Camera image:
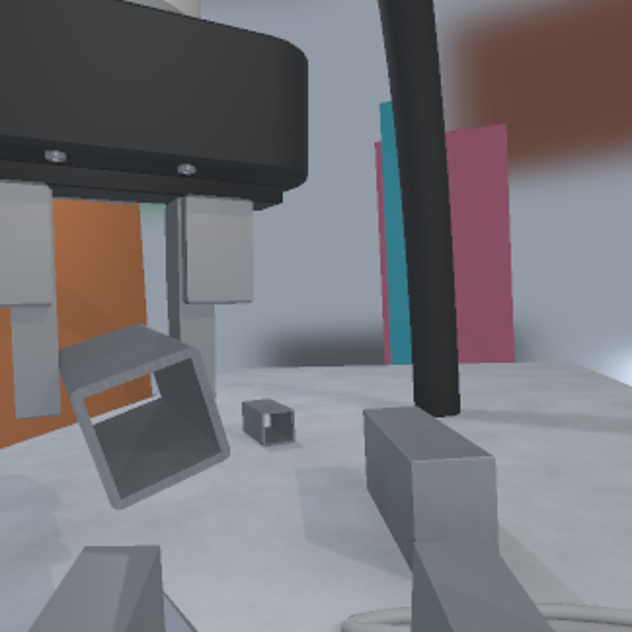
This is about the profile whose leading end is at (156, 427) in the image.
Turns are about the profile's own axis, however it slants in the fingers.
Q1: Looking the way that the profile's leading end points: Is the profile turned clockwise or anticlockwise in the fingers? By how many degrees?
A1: Clockwise, 17°
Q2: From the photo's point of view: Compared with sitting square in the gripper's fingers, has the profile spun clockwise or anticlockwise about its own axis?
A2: Anticlockwise
